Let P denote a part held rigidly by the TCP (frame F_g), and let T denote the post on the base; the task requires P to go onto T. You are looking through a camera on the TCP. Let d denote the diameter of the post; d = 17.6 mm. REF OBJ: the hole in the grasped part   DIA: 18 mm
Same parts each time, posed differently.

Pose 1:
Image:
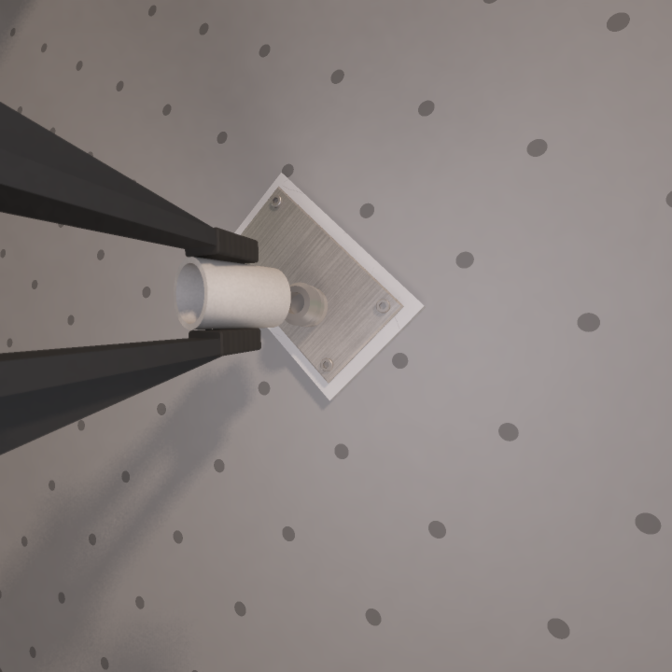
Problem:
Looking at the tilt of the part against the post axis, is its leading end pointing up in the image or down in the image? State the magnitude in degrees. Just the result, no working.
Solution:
9.9° up
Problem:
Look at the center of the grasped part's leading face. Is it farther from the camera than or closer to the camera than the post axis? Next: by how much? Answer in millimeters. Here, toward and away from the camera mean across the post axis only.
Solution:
2.8 mm farther
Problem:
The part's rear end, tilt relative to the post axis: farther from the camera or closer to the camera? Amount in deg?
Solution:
18.3° farther
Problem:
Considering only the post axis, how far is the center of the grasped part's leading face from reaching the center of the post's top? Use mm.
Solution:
12.2 mm

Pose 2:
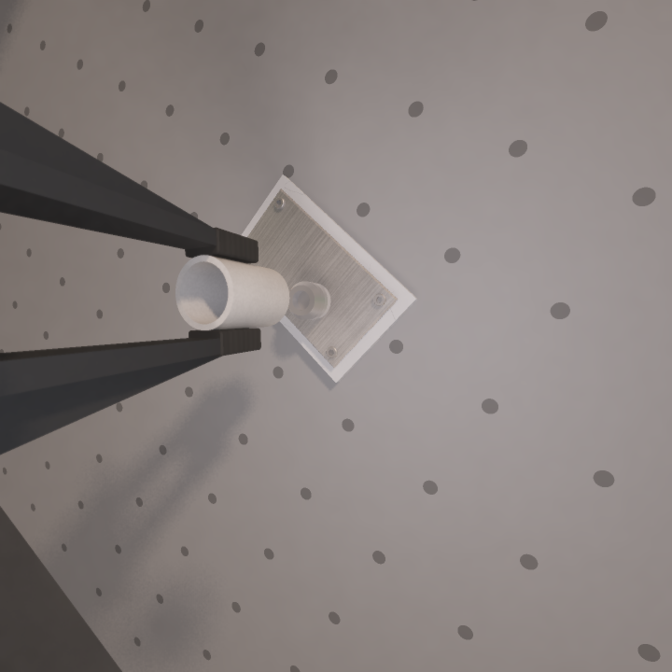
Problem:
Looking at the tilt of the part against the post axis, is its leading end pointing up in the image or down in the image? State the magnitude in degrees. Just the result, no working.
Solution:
0.0°
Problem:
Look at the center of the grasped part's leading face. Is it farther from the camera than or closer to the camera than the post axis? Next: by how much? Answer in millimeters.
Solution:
0.0 mm
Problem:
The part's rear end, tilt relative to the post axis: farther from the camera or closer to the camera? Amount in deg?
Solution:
0.0°
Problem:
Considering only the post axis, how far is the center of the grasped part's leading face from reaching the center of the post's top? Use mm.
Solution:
28.2 mm

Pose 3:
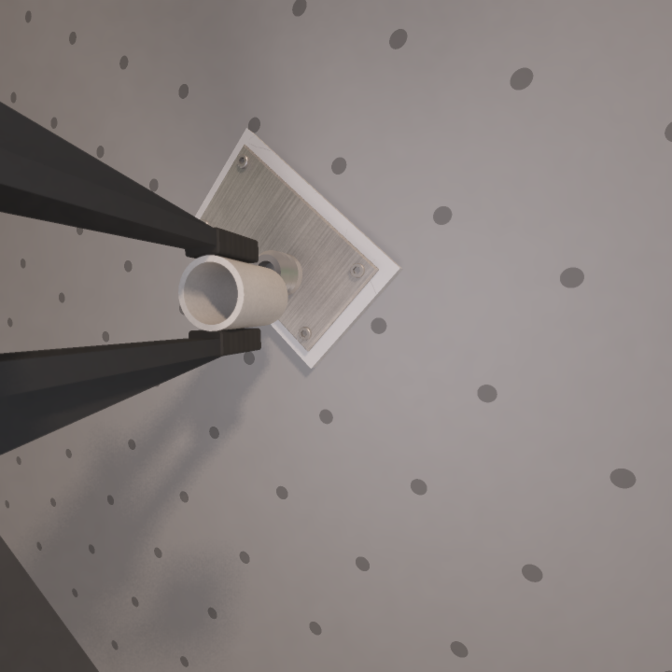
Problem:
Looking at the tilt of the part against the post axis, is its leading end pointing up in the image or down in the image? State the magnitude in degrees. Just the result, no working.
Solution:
1.6° down
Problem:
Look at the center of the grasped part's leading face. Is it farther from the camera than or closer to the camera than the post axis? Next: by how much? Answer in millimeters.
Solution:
1.8 mm closer
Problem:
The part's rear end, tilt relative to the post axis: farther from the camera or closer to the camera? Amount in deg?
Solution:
7.6° closer
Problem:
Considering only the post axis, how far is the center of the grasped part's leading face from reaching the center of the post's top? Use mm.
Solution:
4.4 mm

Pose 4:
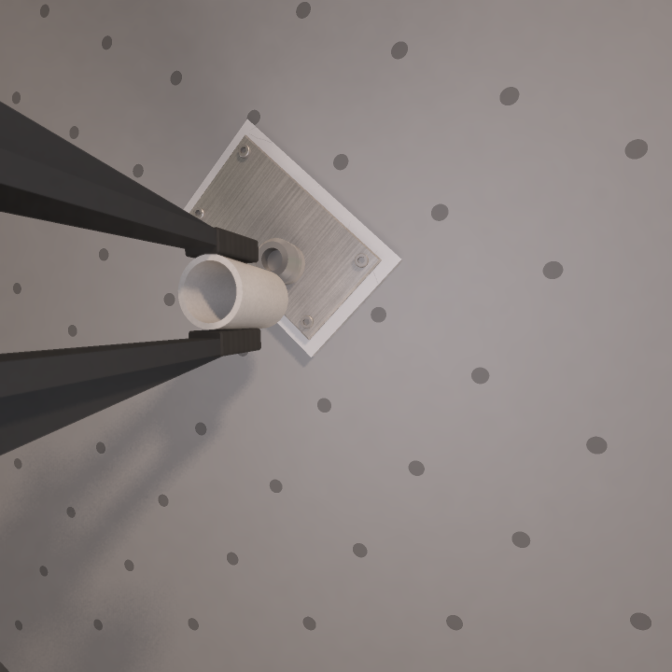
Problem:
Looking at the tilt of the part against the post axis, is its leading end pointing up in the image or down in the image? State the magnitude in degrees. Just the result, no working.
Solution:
1.3° down
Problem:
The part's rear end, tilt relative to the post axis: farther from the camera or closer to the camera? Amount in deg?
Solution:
1.7° farther
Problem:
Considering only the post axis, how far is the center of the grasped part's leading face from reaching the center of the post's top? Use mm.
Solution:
6.1 mm

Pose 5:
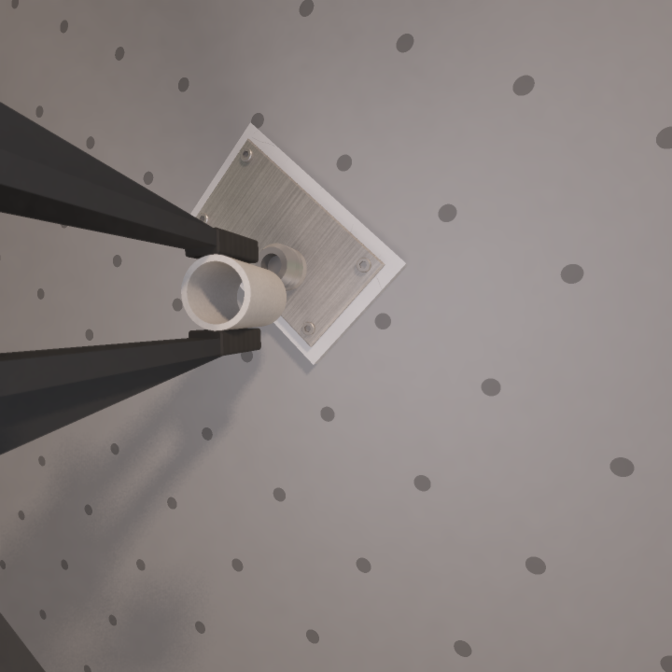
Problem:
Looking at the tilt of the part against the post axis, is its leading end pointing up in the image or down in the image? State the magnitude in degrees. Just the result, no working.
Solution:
1.4° down
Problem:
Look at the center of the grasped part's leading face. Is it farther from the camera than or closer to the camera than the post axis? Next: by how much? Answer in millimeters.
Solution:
0.9 mm farther
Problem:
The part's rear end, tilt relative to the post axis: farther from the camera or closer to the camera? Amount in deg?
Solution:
8.5° closer
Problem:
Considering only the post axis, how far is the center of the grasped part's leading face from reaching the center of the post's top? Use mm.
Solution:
3.4 mm

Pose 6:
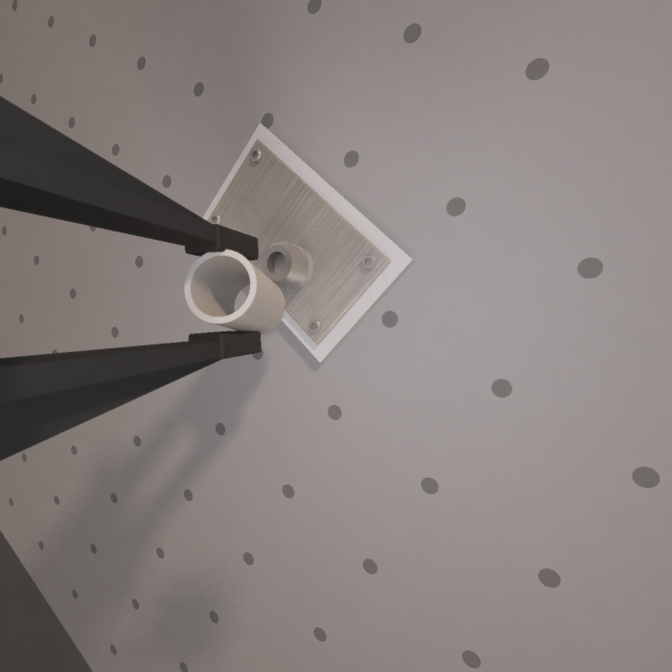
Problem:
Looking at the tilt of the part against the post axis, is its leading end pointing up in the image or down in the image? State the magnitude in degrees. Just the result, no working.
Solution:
12.1° down
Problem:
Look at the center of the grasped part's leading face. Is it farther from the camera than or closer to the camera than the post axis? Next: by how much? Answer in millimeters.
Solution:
2.5 mm farther
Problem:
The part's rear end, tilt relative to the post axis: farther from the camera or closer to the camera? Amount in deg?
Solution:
15.9° closer
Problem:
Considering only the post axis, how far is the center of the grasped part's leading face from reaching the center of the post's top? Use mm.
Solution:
5.8 mm

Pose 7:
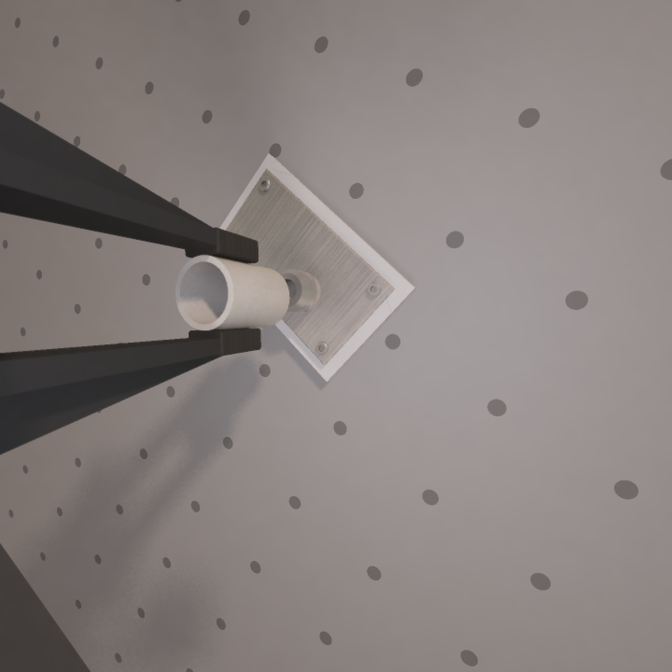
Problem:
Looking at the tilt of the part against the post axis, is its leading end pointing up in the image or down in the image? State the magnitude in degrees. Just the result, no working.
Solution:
0.0°
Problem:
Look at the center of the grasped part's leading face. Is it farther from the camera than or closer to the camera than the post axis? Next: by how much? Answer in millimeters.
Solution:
1.5 mm farther
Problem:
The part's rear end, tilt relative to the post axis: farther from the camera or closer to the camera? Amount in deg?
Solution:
0.0°
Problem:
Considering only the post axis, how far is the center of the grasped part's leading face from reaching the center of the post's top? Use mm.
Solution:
13.0 mm

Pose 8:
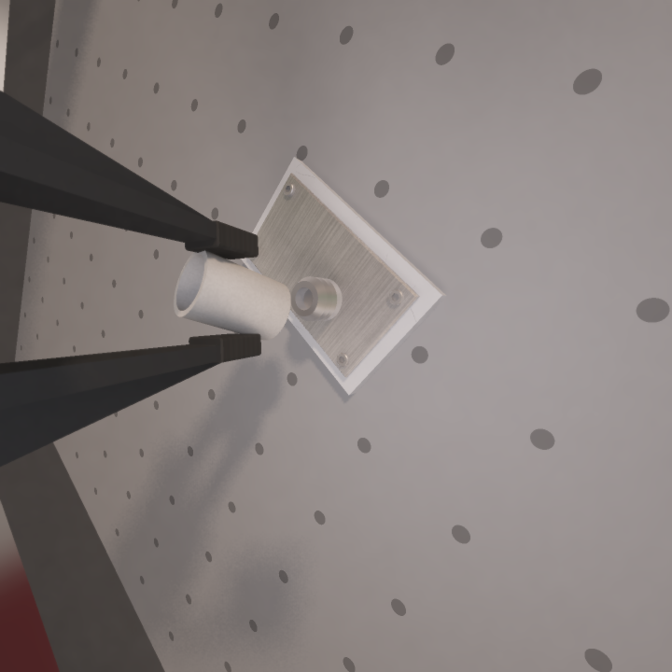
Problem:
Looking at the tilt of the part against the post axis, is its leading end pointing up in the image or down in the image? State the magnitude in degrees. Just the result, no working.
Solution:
16.4° down
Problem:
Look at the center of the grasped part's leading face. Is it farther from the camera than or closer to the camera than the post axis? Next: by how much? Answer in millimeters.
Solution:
4.3 mm farther
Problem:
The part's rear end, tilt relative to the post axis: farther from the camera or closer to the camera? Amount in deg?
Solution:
11.6° farther
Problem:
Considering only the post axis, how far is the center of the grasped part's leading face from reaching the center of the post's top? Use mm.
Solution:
12.7 mm
